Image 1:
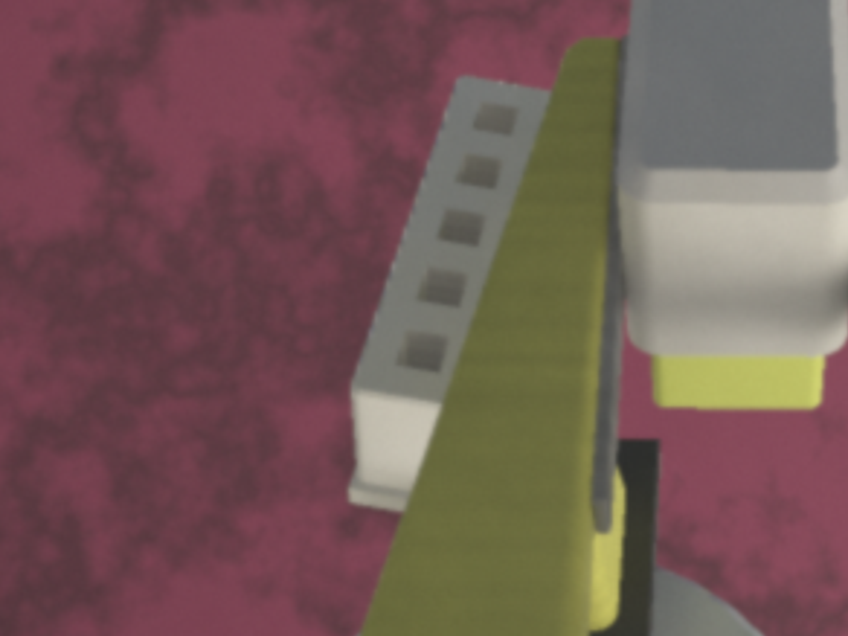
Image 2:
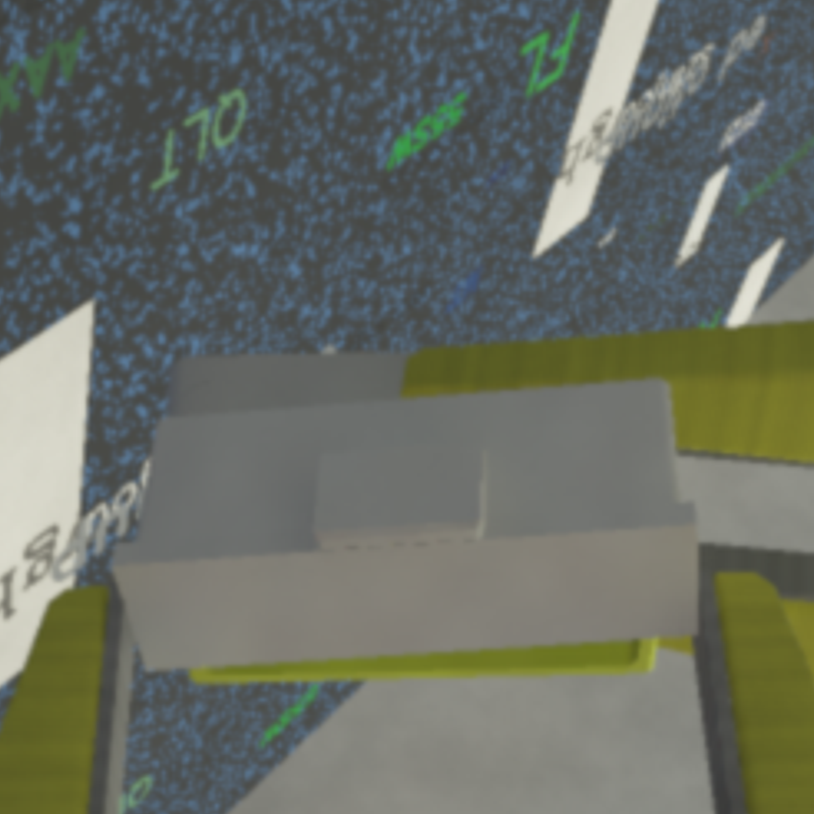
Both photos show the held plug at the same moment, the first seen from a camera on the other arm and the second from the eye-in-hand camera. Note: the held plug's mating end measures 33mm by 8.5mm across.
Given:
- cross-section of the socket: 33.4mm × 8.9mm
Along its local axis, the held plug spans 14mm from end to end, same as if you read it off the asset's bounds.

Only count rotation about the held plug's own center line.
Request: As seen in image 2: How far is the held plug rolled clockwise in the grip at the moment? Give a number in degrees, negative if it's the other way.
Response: -6.2

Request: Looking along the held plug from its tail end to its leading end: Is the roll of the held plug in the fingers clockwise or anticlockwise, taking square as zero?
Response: Anticlockwise

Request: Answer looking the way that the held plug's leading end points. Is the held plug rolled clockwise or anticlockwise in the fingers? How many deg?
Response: Anticlockwise, 6.2°
